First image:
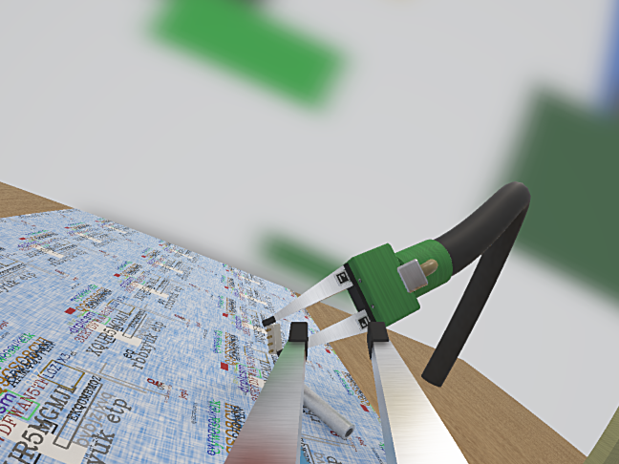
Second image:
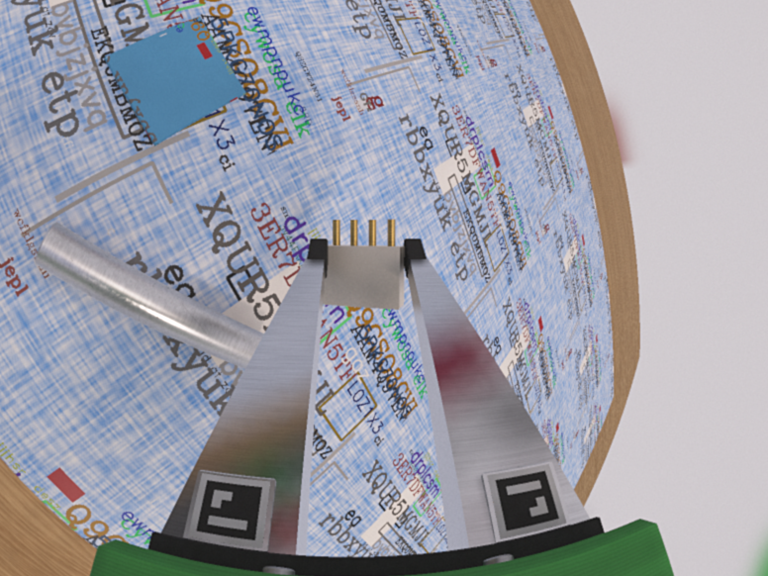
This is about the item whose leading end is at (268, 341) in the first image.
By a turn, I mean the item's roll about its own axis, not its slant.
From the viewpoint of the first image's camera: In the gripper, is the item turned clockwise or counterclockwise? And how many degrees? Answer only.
clockwise, 20.4°
